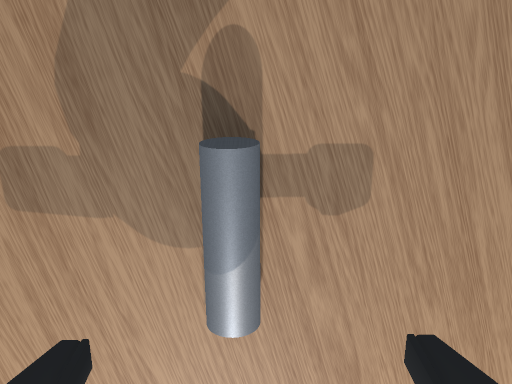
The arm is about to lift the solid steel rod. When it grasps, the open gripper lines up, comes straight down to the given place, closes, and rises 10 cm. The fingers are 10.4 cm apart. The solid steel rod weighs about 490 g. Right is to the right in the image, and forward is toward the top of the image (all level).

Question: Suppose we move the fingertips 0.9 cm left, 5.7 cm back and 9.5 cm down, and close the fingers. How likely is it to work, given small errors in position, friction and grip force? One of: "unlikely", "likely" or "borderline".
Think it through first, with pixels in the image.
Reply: Open fingertips: [140, 334] and [325, 331]
Their height above the table: 0.6 cm
Way in: clear.
Between the pads: nothing. They close 0.7 cm to the side of it.
Answer: unlikely

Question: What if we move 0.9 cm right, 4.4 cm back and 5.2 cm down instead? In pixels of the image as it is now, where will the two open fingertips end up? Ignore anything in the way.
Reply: [155, 362] and [378, 358]

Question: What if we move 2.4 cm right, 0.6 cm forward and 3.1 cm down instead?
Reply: [177, 288] and [442, 285]
